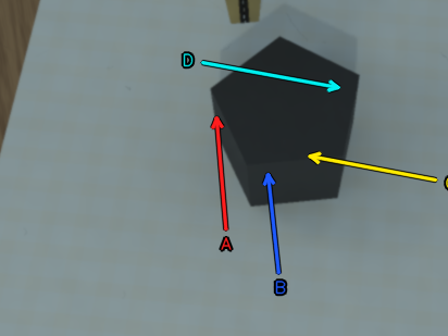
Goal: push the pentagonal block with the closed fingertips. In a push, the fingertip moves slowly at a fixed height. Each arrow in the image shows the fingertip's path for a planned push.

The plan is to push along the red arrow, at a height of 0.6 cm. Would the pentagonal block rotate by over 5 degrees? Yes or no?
Yes
